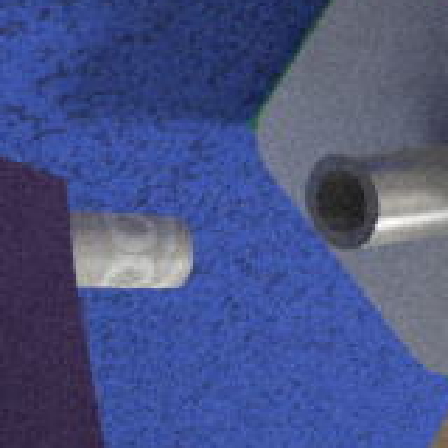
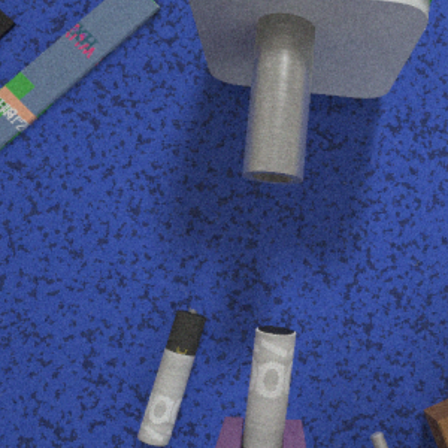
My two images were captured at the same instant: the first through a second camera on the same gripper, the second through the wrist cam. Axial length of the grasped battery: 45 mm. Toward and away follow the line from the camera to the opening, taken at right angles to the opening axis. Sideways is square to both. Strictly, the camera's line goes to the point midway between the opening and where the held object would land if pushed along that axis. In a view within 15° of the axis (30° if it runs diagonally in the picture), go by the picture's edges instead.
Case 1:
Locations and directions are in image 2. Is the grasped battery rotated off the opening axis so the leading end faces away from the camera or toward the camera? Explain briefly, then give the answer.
If it were straight, the grasped battery would be seen about 94° from end-on
It's seen about 102° from end-on
Its back end leans 102 - 94 = 8° away from the camera, so its leading end points toward the camera
Answer: toward
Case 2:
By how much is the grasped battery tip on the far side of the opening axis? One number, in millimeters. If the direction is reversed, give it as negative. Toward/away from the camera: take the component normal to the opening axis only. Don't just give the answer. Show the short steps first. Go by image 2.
Image 2: leading end at (276, 329), opening at (272, 177)
Image 1: leading end at (173, 251), opening at (341, 201)
Let g be the gap along the axis, d the offset away from image 2's camera, and s the offset to the right in image 2
s ≈ 4.5 mm
In image 2 it looks 39.2 mm out along the axis: 0.98 g + 0.19 d = 39.2
In image 1 it looks 4.2 mm across the axis (down is positive): -0.79 d + 0.61 s = 4.2
Solving: g = 40.4 mm, d = -1.8 mm
Answer: -1.8
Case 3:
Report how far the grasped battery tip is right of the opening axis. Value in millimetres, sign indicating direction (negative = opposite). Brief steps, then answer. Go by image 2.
Leading end at (276, 329), opening at (272, 177)
Gap along the axis ≈ 40.3 mm
Pushed straight in, it lands at (289, 178)
Its miss has a component of 16.7 px right
Scale that way ≈ 3.71 px/mm
Offset = 16.7 / 3.71 = 4.5 mm
Answer: 4.5
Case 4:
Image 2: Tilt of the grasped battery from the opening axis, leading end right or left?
right
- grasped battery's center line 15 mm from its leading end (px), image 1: (96, 248)
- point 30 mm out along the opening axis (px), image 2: (262, 288)
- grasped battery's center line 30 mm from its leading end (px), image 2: (262, 443)
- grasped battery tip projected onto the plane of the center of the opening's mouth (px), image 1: (335, 227)
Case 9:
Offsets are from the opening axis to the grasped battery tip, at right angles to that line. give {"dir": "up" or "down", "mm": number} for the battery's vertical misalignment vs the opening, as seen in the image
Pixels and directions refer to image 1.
{"dir": "down", "mm": 4.2}
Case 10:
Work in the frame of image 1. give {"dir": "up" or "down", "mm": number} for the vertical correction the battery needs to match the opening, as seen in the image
{"dir": "up", "mm": 4.2}
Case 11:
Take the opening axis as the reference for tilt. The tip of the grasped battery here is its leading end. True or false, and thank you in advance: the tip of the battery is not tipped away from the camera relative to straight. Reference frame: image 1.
True
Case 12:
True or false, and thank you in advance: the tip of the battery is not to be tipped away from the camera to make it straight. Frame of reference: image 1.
False
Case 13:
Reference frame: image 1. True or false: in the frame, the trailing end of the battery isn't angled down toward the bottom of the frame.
True
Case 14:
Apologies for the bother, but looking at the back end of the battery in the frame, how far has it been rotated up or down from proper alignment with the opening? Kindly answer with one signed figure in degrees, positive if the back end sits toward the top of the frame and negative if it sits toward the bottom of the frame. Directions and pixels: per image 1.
+8°
